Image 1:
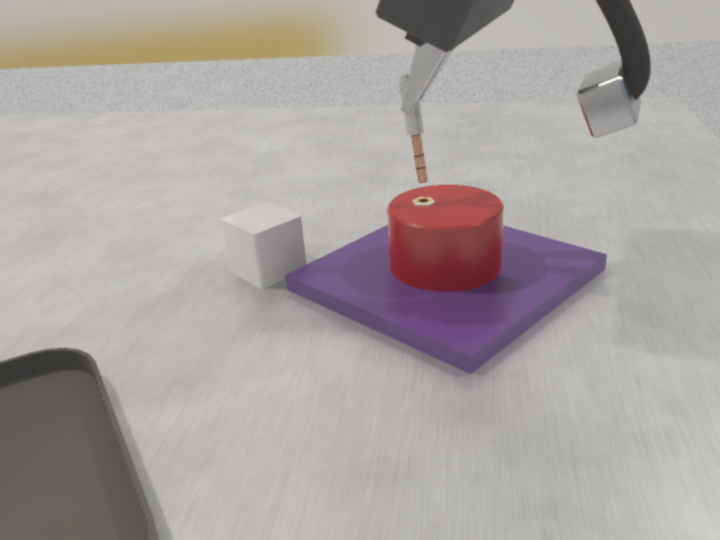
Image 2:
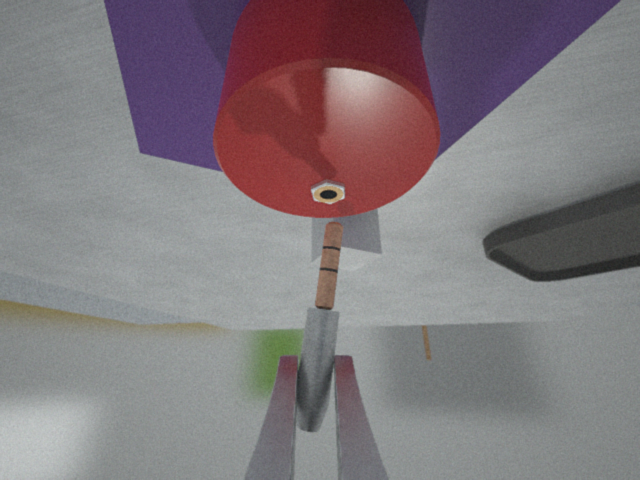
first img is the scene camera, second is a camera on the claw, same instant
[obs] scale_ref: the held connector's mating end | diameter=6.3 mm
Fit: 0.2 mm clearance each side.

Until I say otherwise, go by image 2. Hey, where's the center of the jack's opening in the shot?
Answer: (328, 194)

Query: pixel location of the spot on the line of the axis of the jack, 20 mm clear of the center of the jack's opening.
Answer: (329, 243)

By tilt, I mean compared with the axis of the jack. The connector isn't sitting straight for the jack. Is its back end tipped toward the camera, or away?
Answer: Away

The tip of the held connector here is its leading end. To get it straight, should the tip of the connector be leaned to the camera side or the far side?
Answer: Lean it 10° to the far side.

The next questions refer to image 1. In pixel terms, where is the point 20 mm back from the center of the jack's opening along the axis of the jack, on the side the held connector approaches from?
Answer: (422, 170)

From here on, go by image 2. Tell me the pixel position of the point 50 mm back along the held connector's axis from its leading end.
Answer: (315, 374)

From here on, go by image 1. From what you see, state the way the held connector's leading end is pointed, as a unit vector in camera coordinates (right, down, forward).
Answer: [0.18, 0.95, 0.27]

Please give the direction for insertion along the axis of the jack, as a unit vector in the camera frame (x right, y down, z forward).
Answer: [0.06, 0.89, 0.46]

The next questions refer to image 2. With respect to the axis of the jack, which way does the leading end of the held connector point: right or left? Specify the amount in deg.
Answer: Right, 8 degrees

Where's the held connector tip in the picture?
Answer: (334, 223)

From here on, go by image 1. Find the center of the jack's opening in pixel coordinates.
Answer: (423, 200)

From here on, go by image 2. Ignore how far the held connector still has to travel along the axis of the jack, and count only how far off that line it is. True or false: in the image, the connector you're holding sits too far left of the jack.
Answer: False

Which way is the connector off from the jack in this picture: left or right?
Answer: right

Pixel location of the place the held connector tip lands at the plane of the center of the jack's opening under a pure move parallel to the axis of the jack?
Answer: (334, 193)

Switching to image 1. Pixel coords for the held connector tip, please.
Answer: (423, 182)

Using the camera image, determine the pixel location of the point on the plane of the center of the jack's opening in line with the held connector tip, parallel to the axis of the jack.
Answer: (423, 201)

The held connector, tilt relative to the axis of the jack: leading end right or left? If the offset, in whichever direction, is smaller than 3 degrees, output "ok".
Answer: Right

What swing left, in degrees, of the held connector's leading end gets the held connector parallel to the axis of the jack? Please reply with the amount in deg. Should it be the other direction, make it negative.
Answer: 7
